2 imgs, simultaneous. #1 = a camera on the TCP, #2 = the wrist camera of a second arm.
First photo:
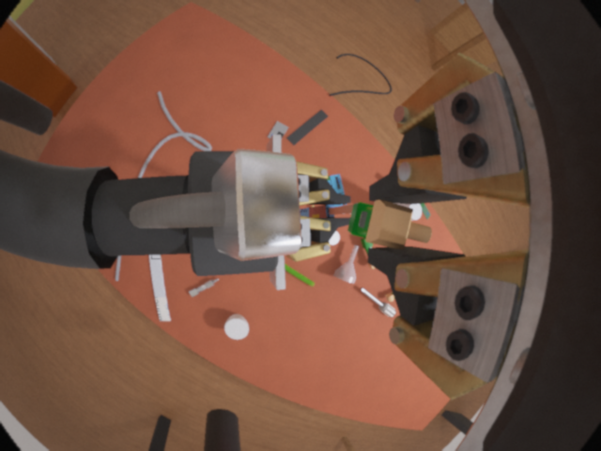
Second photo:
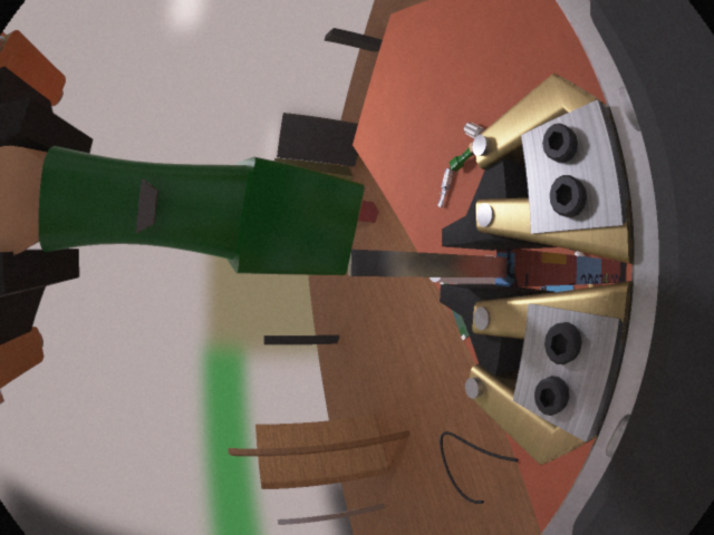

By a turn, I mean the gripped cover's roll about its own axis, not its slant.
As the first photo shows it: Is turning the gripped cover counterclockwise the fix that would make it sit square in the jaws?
yes
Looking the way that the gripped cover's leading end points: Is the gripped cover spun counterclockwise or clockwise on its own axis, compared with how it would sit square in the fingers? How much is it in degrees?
clockwise, 12 deg
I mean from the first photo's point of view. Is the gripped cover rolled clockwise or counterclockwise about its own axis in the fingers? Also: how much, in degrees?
clockwise, 12 deg
